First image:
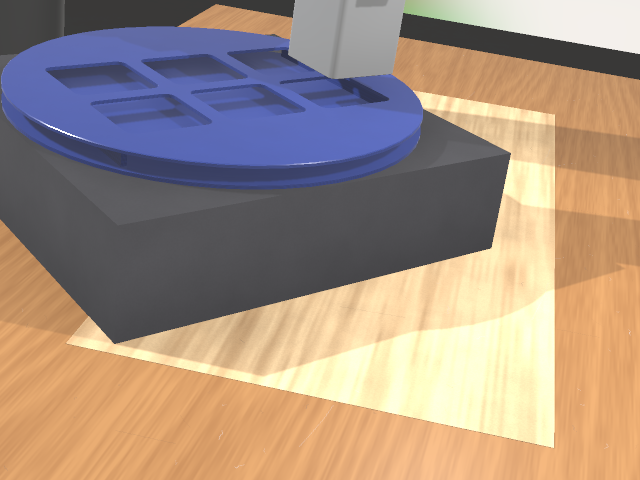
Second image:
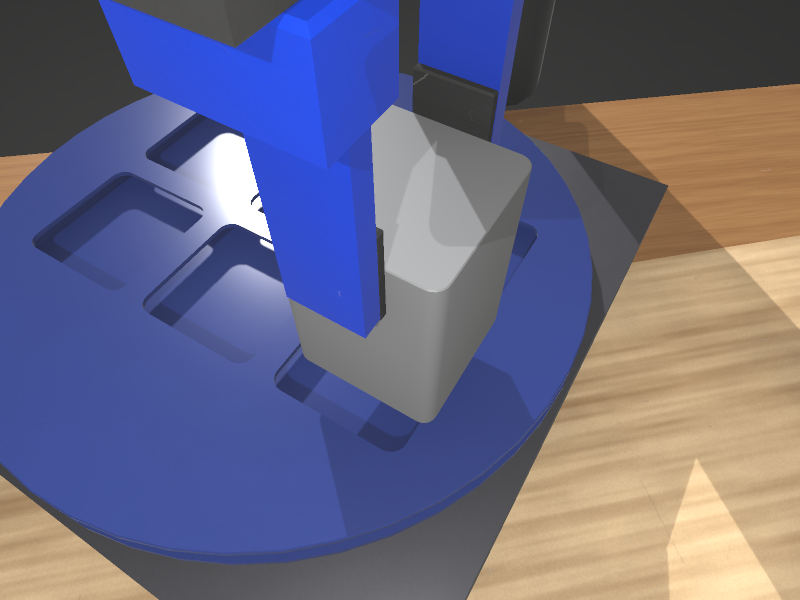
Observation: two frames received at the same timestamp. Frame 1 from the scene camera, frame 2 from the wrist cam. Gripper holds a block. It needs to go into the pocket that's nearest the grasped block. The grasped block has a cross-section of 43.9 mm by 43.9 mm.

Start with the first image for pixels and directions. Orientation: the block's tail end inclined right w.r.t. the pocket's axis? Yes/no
yes
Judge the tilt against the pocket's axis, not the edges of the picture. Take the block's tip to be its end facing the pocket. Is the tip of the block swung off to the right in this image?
No.
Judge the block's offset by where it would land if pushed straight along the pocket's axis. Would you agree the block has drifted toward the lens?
No
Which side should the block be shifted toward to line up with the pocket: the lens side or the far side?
the lens side
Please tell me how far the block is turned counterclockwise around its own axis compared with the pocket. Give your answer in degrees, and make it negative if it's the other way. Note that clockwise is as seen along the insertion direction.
0
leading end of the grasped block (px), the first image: (340, 63)
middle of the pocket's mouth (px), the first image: (334, 90)
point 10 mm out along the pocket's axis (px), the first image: (336, 73)
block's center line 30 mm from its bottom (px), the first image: (348, 10)
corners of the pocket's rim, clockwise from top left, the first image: (275, 81), (342, 74), (393, 100), (324, 109)
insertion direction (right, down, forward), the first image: [-0.11, 0.89, 0.44]
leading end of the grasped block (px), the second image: (401, 333)
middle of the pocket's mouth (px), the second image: (372, 360)
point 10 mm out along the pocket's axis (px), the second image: (371, 343)
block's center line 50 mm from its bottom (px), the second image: (401, 217)
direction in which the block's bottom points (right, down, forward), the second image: [0.00, 0.58, 0.82]
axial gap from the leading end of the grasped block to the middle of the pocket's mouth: 12.8 mm
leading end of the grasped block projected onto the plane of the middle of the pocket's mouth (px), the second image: (401, 355)
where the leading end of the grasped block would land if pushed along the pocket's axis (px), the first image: (337, 86)
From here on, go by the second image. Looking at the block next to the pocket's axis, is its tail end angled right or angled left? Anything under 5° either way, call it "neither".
neither
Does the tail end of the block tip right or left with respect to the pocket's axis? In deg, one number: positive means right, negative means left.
0
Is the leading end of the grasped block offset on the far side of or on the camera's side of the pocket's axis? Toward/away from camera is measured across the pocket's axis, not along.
far side
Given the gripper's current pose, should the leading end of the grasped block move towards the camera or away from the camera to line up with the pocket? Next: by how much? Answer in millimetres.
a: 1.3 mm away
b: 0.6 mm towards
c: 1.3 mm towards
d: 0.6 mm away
c
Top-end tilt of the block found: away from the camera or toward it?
The top end is tilted 2° toward the camera.
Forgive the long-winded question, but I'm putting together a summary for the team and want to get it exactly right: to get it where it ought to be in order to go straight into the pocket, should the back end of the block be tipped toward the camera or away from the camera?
Away
